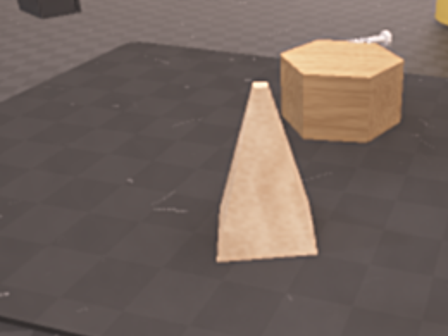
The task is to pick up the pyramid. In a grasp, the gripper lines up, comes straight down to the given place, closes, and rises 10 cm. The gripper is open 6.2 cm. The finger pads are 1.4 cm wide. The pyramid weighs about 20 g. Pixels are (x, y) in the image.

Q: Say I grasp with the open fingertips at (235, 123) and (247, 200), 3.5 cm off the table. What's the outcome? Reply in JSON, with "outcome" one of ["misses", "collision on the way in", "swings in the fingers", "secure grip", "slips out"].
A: {"outcome": "secure grip"}
